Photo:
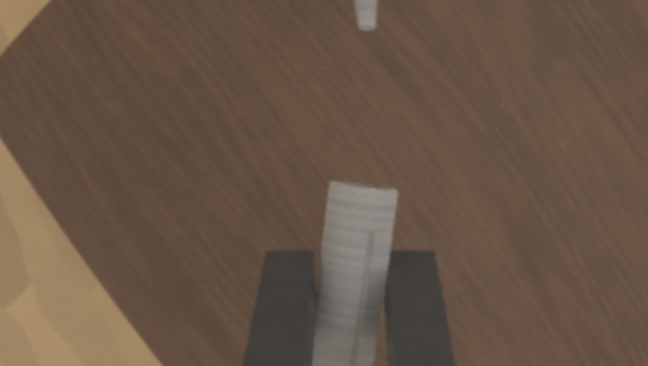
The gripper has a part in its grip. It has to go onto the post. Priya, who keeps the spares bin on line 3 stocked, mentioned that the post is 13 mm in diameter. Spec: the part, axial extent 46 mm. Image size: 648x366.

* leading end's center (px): (364, 185)
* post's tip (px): (367, 27)
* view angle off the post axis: 69 deg
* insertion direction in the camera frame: [-0.03, -1.00, -0.07]
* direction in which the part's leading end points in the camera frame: [0.12, -0.96, -0.24]
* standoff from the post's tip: 37 mm
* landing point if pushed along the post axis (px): (357, 39)
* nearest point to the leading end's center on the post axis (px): (374, 181)
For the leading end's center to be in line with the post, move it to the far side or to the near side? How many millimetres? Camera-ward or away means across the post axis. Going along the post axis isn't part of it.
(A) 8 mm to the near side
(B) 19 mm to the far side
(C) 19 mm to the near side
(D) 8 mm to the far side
A
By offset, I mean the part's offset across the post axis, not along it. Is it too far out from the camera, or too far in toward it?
Too far out from the camera, 8 mm.
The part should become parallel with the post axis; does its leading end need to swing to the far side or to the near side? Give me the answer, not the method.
far side
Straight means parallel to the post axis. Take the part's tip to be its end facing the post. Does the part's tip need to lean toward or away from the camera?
It needs to lean away from the camera.
